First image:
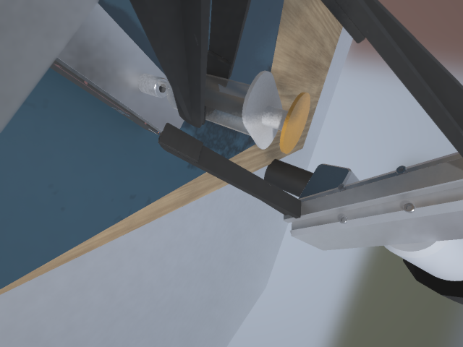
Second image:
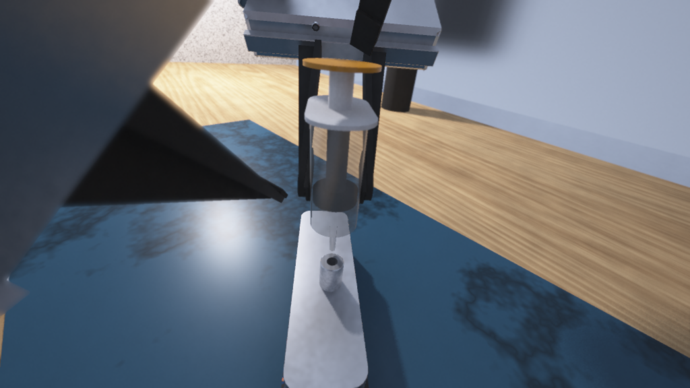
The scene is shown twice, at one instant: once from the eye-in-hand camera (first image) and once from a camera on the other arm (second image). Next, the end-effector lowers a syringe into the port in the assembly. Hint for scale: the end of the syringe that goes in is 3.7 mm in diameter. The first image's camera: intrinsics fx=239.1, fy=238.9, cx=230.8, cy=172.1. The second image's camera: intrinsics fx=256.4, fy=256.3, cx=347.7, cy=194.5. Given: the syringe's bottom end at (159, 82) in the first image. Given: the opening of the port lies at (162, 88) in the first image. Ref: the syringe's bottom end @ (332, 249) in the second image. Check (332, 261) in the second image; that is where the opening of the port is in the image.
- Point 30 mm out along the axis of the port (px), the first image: (200, 99)
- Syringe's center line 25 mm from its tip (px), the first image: (191, 92)
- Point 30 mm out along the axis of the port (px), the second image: (335, 213)
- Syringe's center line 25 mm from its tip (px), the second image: (334, 209)
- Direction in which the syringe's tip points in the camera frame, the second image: [-0.07, 0.85, 0.53]
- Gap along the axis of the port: 2.5 mm
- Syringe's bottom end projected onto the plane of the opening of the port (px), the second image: (331, 252)
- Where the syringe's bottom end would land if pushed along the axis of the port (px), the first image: (156, 82)
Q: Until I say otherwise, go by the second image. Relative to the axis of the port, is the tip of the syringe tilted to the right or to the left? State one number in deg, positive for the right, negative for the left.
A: +1
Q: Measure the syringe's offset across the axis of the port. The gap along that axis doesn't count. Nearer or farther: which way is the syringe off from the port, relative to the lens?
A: Farther
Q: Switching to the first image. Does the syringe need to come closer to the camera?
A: No.
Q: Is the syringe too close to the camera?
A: Yes.
